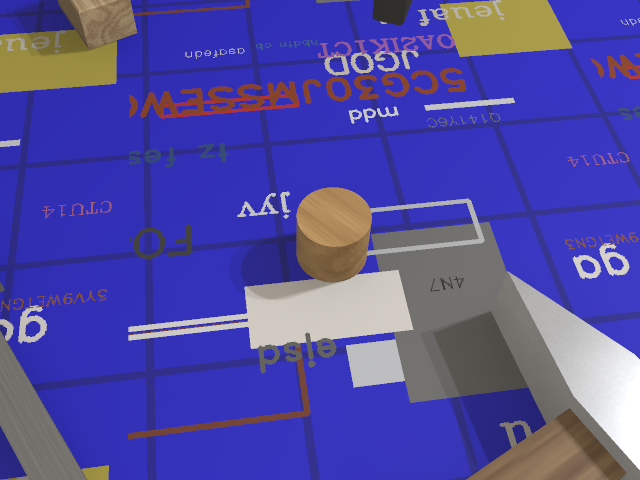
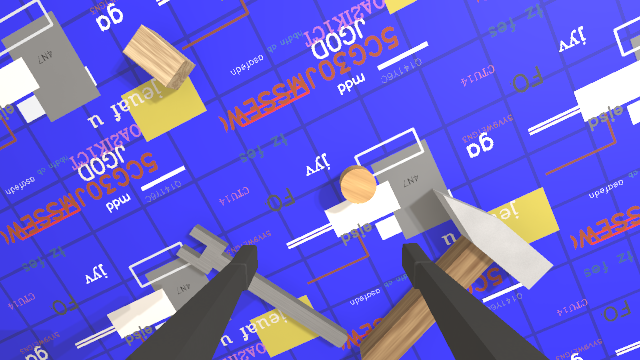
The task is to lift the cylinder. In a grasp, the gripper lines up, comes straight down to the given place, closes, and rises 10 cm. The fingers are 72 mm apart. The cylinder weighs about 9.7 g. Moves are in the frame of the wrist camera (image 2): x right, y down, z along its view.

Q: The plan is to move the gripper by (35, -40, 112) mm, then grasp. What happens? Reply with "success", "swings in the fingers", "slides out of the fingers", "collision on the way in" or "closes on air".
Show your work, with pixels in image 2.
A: Open fingertips: (324, 178) and (410, 177)
Their height above the table: 16 mm
Way in: clear.
The fingers overlap it by 9 mm from their tips.
Width at the pads: 28 mm
Once gripped, the pads press on it head-on.
Weight: about 9.7 g
Center of mass: (357, 183), 5 mm horizontally from the middle of where it's gripped
The pads can hold that.
Answer: success
